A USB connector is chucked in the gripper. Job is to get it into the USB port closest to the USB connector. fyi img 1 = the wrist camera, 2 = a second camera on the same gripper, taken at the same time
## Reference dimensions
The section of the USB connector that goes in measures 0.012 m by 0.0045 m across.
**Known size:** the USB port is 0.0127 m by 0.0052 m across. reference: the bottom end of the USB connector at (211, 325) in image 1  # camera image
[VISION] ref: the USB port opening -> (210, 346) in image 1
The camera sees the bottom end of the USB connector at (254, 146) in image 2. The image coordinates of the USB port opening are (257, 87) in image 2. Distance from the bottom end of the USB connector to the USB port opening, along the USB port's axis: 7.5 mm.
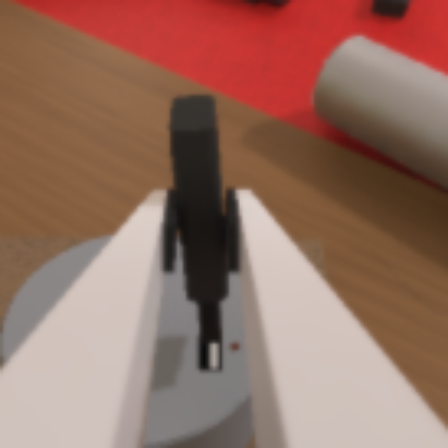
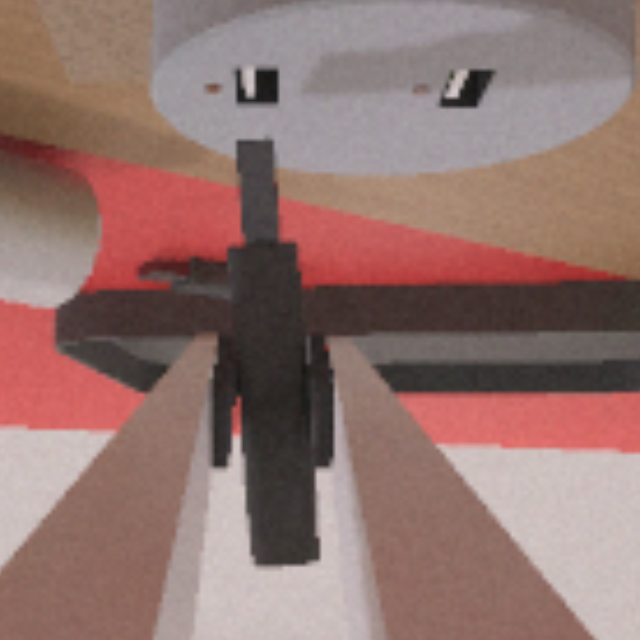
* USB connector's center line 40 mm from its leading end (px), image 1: (196, 158)
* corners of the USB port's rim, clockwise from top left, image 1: (198, 323), (222, 323), (222, 371), (197, 371)
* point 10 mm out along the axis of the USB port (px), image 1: (210, 317)
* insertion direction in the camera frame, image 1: [0.00, 0.74, 0.67]
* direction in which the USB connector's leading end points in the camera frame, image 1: [0.08, 0.86, 0.51]
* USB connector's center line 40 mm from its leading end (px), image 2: (279, 476)
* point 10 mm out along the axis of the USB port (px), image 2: (256, 166)
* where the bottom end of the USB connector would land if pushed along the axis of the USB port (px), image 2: (255, 87)
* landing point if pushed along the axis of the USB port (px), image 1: (211, 346)

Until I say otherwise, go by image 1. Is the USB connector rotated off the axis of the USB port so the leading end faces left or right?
right

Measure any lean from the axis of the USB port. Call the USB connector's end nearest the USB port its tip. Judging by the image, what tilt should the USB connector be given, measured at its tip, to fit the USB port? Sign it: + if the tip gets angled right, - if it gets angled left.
-5°

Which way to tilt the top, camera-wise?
Toward the camera.

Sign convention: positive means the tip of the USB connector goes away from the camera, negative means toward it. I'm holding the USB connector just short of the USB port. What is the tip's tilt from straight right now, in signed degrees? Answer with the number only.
-11

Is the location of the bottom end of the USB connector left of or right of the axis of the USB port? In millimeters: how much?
right, 0.2 mm
